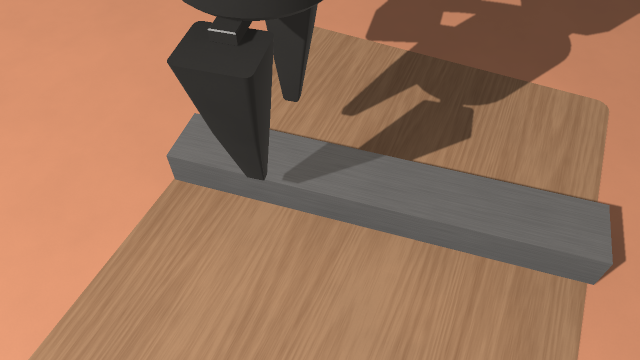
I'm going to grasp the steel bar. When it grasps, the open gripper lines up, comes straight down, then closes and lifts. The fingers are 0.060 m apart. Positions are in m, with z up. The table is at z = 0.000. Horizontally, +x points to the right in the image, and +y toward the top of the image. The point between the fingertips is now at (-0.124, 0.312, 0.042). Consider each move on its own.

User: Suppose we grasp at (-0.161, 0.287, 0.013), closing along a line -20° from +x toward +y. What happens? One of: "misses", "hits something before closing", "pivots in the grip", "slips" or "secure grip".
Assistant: misses

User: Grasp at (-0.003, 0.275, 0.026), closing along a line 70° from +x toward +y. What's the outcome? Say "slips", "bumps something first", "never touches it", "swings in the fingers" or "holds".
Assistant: never touches it

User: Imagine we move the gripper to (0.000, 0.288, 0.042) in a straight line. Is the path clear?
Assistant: Yes
